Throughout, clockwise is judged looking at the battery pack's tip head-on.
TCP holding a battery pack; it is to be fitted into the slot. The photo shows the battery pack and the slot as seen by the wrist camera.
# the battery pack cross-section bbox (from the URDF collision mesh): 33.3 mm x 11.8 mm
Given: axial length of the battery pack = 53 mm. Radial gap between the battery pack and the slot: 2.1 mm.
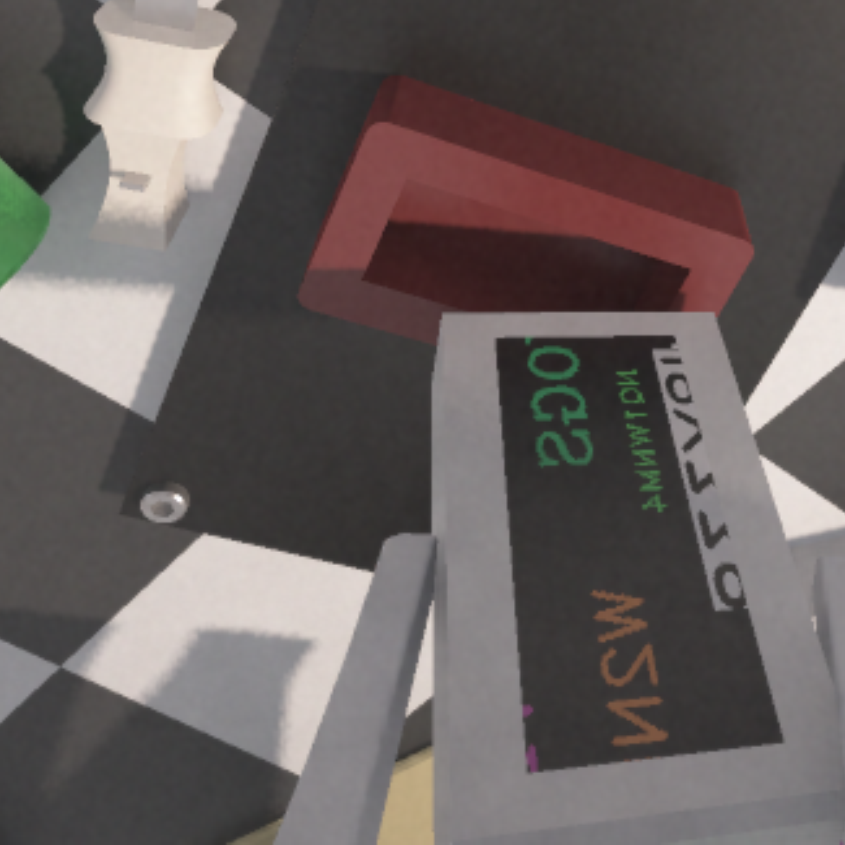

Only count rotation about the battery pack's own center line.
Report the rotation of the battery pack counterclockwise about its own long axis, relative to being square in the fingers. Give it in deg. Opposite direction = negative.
9
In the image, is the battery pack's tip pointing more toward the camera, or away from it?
away
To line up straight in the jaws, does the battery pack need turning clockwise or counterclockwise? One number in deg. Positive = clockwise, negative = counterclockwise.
9
